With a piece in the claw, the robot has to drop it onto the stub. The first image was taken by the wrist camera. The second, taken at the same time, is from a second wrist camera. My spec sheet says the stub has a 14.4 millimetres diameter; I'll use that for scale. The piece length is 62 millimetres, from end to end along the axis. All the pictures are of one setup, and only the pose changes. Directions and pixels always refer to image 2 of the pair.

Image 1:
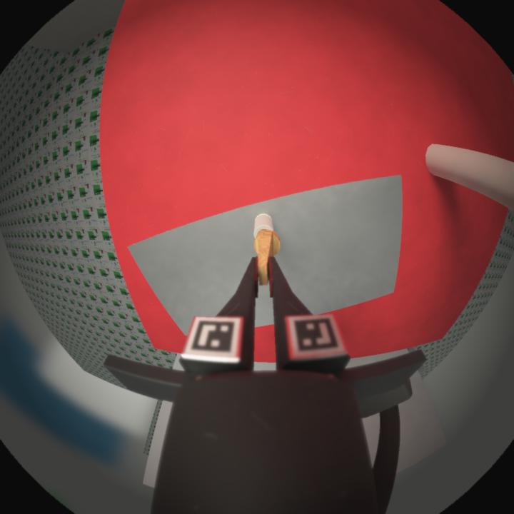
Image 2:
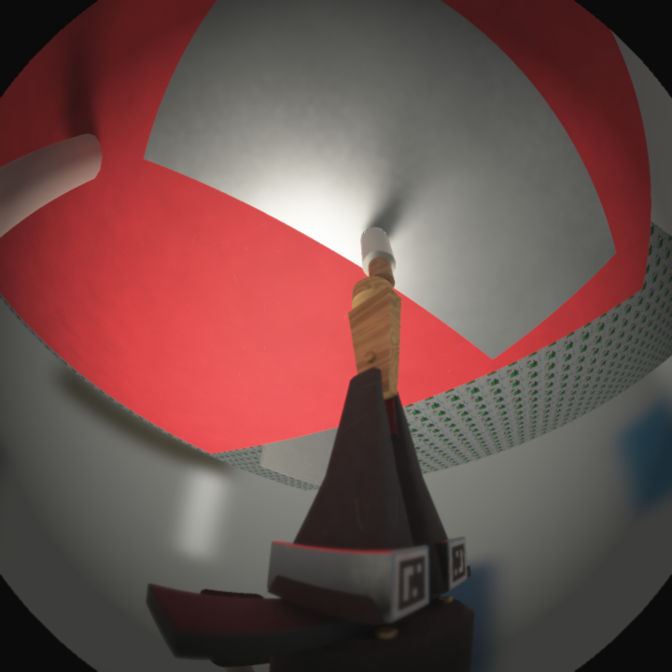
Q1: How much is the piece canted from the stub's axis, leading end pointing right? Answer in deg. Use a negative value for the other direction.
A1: 1
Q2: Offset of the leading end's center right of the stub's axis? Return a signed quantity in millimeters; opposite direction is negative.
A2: -5.9

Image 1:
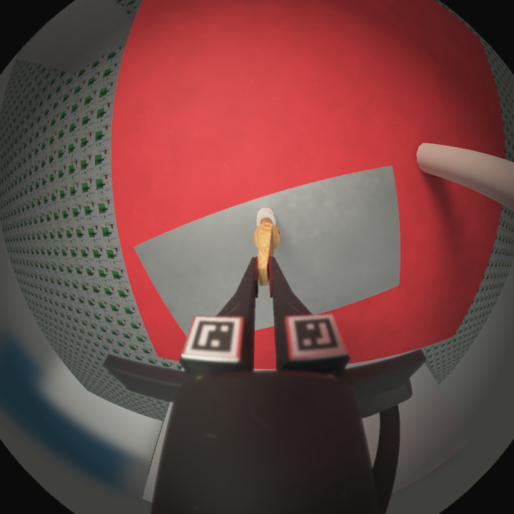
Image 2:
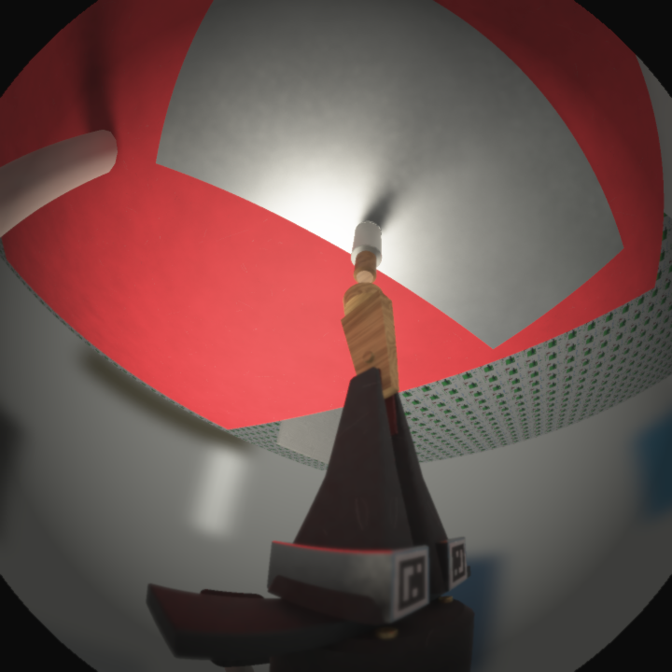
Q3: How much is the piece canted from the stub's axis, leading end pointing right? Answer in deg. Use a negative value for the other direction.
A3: -10
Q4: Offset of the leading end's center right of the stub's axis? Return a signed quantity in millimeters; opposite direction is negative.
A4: 0.2

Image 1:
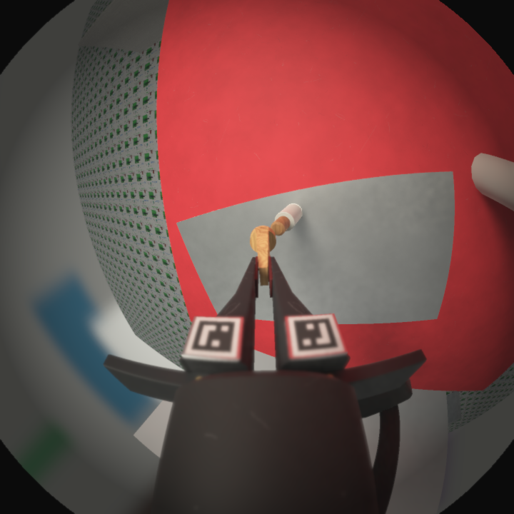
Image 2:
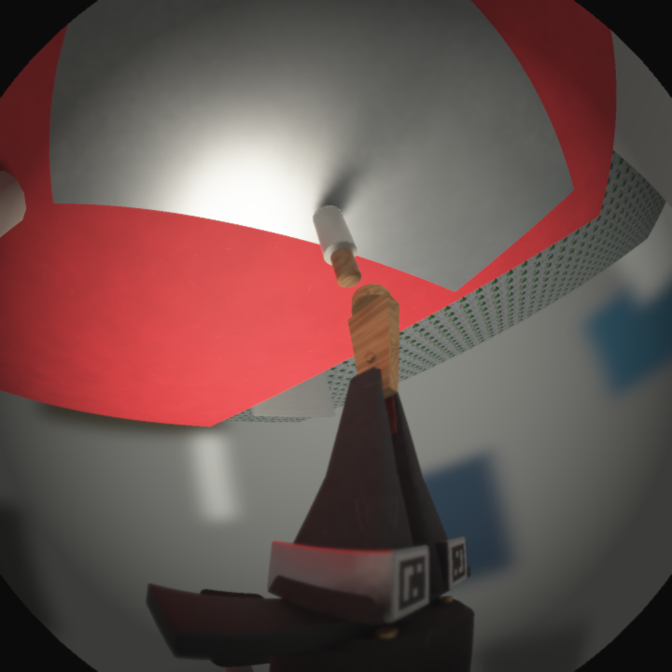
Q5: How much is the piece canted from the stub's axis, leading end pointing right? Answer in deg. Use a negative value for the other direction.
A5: 10
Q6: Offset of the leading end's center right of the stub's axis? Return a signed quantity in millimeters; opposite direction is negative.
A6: 7.6

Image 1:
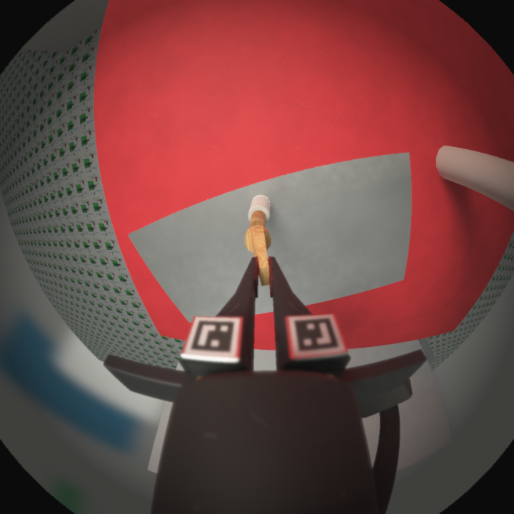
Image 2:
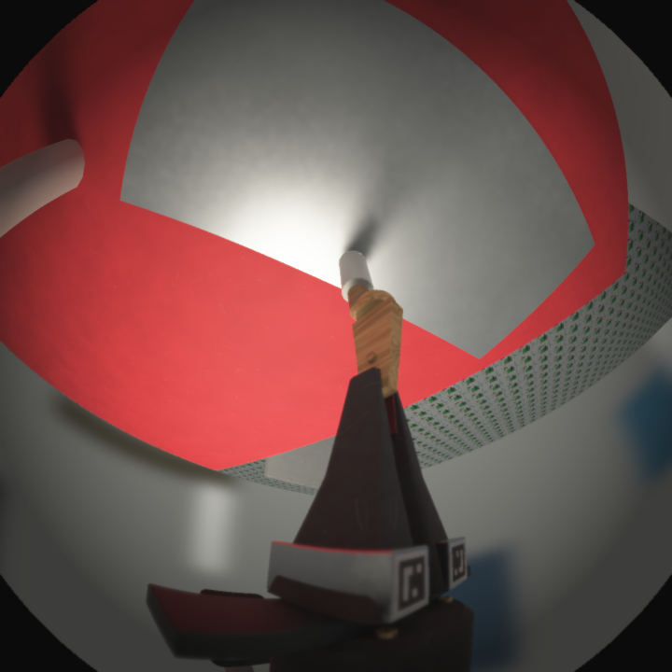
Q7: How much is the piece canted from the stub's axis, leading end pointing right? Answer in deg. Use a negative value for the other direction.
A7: 7
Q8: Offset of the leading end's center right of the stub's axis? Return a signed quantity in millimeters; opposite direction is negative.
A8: 9.1

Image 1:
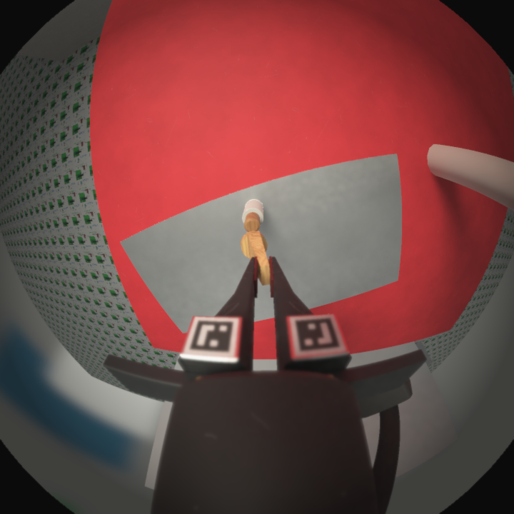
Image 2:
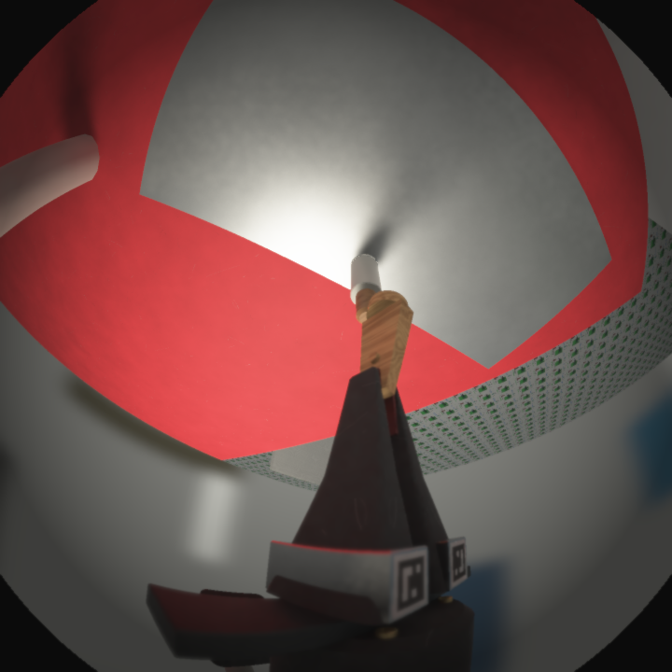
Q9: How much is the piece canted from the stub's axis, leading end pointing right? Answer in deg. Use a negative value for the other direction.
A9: 10
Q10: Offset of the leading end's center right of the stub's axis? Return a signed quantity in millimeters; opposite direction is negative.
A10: 12.7
